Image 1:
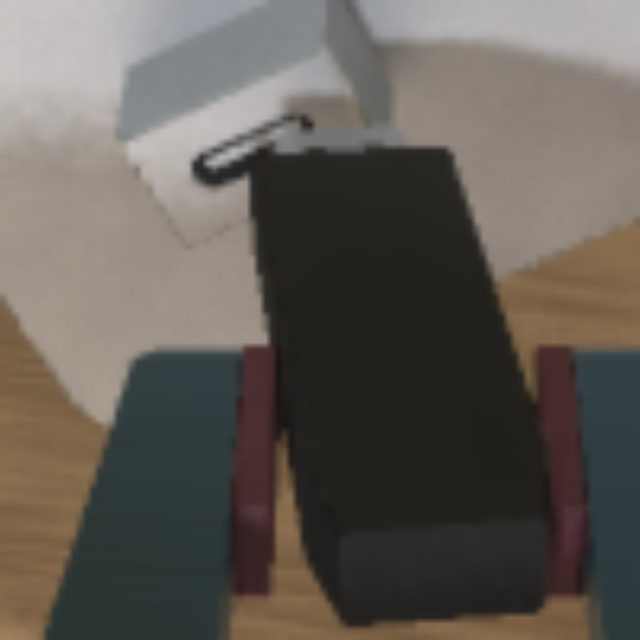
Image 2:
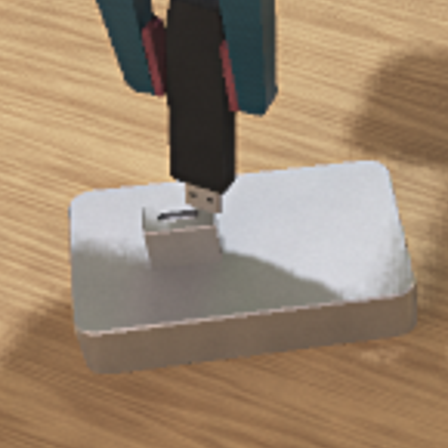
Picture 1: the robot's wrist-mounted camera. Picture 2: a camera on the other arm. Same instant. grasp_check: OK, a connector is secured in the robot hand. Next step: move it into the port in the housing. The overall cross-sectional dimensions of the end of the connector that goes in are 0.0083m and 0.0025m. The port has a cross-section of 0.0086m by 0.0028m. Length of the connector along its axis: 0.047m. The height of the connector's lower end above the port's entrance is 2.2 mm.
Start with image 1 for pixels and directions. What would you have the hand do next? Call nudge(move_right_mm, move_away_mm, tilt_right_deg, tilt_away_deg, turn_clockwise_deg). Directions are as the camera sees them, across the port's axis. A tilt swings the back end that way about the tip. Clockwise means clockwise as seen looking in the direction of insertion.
nudge(-5.4, 2.1, -7, 5, -27)
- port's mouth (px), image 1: (253, 151)
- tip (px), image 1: (338, 144)
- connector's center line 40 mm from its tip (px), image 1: (423, 492)
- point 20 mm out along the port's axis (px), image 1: (239, 331)
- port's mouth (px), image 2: (178, 215)
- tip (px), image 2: (204, 207)
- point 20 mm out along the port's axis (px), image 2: (160, 136)
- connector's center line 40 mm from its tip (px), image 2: (200, 33)
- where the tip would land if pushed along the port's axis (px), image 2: (205, 215)
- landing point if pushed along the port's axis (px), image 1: (339, 126)
